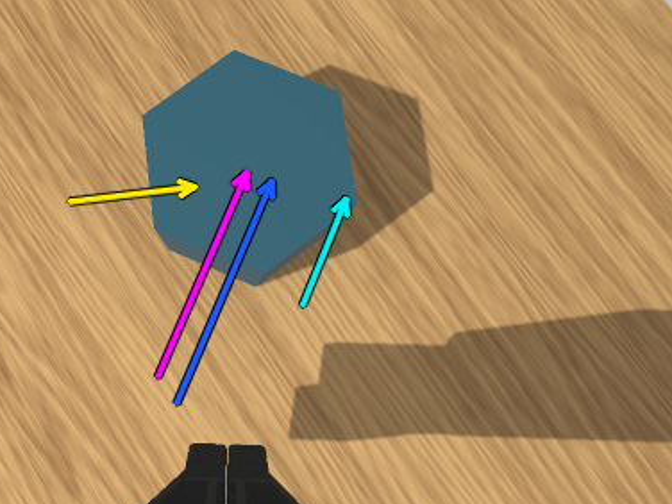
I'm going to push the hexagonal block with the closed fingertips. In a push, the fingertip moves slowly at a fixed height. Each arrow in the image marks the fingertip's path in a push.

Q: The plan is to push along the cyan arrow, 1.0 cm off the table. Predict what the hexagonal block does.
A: It slides, and turns counterclockwise by about 20° (seen from above).
